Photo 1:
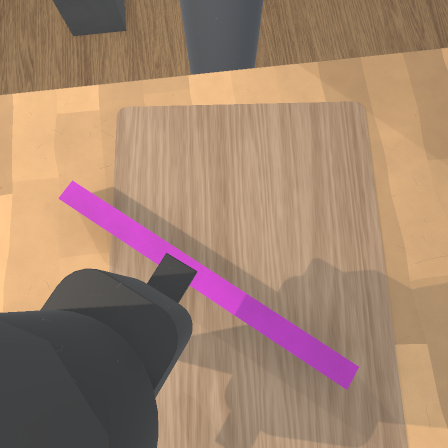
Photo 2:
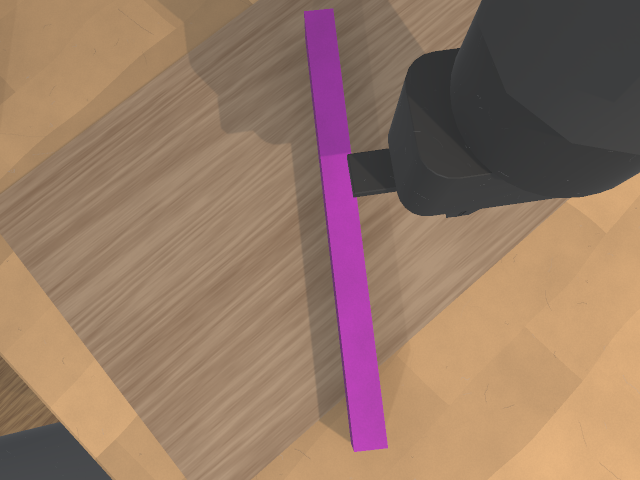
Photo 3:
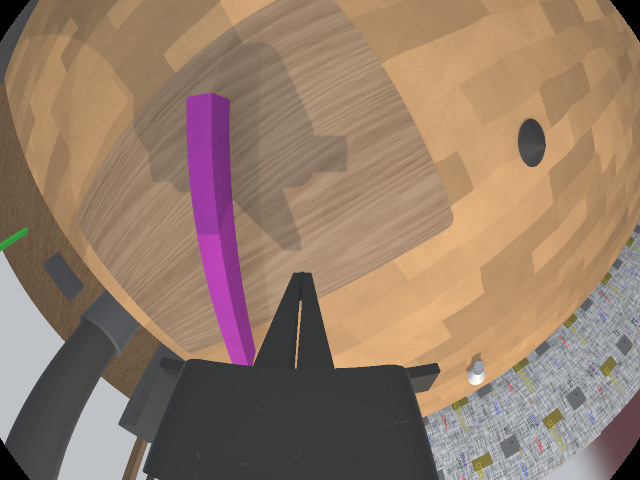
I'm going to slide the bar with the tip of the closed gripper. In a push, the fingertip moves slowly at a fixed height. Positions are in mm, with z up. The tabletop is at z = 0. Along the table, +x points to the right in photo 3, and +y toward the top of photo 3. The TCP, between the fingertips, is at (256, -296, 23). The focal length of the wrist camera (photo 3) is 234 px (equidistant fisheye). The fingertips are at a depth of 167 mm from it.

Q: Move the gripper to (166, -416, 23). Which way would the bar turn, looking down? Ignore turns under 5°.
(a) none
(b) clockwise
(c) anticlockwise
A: b
